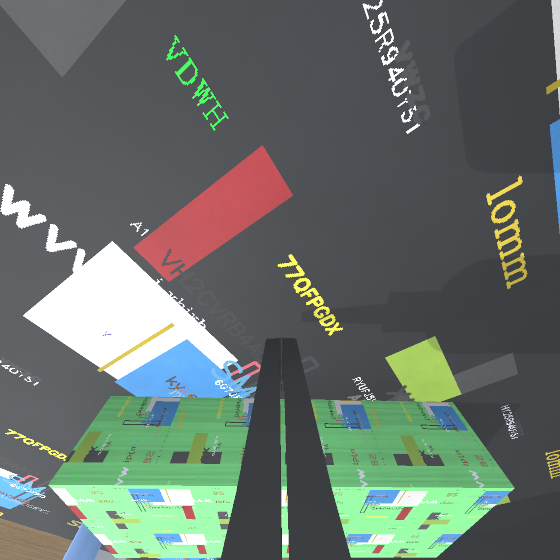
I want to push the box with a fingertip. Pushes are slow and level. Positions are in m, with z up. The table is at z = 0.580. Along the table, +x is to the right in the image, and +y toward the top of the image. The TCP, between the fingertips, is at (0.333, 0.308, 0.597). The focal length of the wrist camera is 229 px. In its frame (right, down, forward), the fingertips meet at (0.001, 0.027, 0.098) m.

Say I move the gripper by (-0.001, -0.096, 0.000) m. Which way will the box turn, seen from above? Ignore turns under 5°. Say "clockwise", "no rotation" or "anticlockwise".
no rotation

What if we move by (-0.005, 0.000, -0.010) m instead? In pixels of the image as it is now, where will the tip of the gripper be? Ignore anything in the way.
(269, 326)
